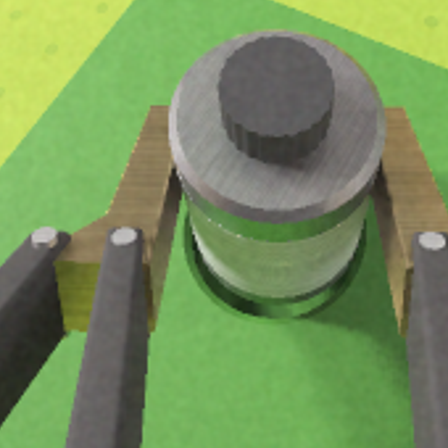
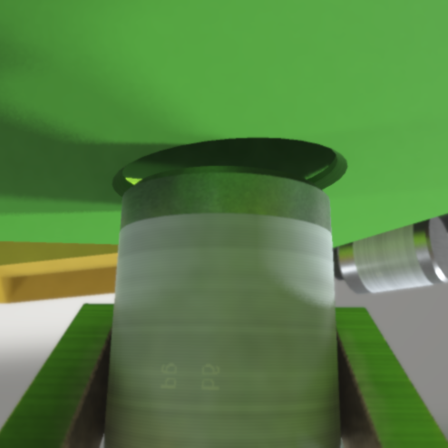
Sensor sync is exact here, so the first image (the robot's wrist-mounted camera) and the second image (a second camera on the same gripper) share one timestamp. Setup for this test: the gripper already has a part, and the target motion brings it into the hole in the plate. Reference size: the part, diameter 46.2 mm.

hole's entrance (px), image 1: (273, 227)
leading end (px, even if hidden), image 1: (276, 222)
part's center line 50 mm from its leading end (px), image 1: (276, 144)
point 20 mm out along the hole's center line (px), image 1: (266, 201)
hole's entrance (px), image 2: (230, 181)
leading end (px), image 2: (226, 195)
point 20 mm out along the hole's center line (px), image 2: (237, 269)
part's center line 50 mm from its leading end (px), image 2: (222, 437)
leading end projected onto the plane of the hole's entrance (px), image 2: (225, 182)
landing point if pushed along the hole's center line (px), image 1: (277, 226)
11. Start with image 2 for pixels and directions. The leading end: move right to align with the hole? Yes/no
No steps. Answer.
yes
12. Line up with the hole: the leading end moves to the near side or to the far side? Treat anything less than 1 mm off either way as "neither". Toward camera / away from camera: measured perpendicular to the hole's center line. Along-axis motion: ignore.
neither
